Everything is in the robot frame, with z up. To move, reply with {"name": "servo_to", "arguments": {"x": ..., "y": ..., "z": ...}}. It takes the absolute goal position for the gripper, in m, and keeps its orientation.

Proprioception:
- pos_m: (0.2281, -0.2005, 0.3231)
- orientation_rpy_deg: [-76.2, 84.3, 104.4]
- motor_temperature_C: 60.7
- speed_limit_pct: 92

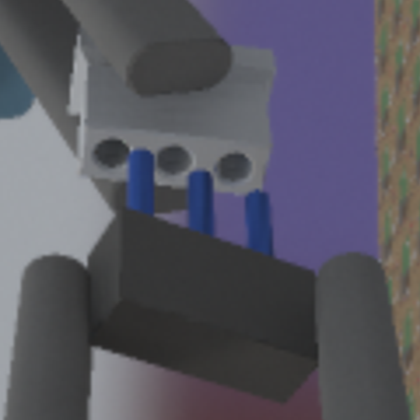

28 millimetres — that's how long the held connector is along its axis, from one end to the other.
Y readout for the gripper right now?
-0.2005 m
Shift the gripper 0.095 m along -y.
{"name": "servo_to", "arguments": {"x": 0.2281, "y": -0.2955, "z": 0.3231}}
